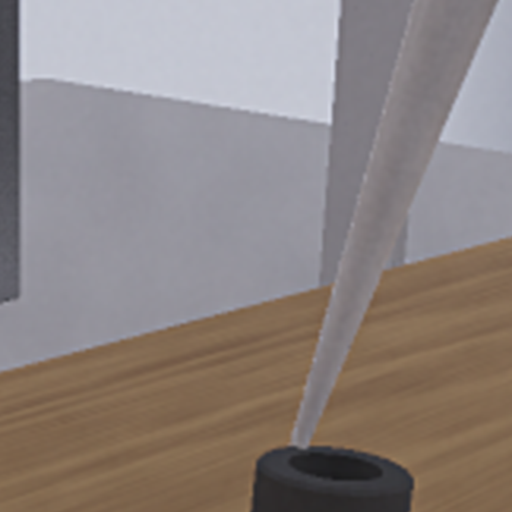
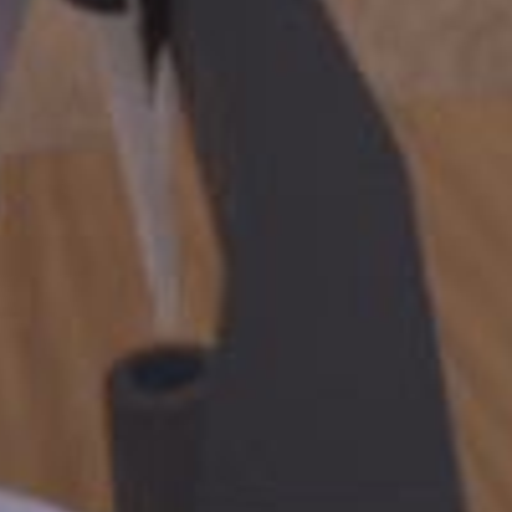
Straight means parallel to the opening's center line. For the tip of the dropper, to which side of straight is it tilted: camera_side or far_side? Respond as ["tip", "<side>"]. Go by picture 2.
["tip", "far_side"]

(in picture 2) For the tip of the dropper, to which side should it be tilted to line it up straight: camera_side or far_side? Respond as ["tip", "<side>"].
["tip", "camera_side"]

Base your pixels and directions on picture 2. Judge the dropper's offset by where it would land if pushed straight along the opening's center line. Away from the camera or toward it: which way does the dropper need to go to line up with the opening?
toward

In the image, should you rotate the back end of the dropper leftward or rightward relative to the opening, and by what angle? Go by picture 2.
Rightward, 2.1°

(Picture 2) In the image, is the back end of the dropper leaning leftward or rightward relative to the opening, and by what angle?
Leftward, 2.1°

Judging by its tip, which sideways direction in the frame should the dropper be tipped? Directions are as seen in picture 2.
Left
